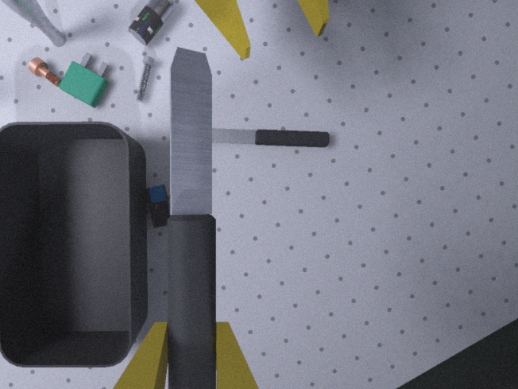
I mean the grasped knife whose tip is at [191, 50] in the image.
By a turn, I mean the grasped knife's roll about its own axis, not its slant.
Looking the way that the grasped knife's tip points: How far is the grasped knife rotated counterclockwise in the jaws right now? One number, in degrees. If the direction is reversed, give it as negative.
-26
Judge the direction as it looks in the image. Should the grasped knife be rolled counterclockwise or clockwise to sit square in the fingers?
counterclockwise
